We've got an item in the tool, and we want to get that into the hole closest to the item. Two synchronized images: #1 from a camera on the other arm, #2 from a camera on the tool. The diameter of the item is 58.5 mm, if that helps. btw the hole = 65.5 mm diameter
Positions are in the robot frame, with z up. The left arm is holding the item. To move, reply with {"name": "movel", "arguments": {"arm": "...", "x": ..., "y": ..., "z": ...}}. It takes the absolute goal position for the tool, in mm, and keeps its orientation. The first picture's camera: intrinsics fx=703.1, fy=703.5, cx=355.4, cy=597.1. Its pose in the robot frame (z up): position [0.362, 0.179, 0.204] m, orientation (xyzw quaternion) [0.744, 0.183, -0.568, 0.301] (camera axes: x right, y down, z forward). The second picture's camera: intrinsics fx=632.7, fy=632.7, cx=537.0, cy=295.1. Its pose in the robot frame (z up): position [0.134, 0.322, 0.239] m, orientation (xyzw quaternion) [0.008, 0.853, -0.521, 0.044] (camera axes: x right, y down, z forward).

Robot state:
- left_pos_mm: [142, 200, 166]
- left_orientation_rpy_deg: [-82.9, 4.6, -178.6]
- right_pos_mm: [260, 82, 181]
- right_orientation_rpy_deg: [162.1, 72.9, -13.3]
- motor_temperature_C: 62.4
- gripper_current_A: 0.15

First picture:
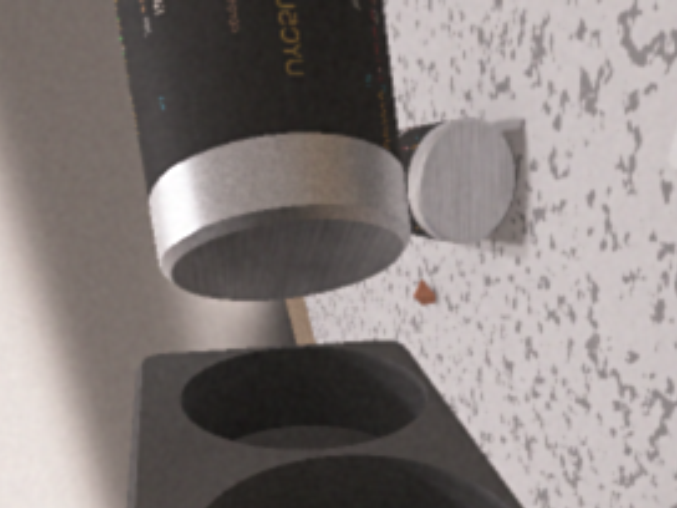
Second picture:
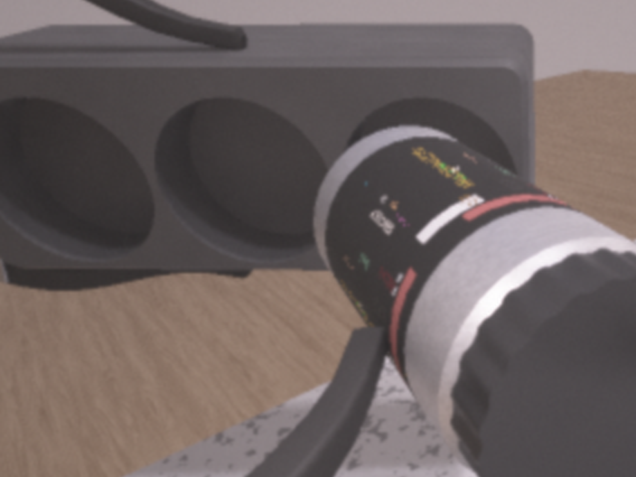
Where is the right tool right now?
[260, 82, 181]
